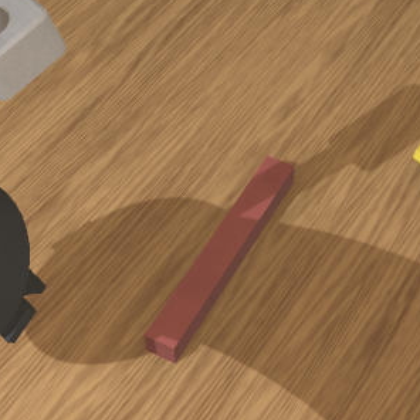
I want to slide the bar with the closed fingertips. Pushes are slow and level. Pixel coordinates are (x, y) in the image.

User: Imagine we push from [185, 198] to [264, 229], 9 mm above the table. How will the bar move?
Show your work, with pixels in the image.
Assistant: In the image, it goes mostly right.
The center of mass is at [224, 253].
The push's line passes above the center of mass.
Pushing right, above the center of mass, turns it clockwise.
Answer: It slides, and turns clockwise by about 25° (seen from above).
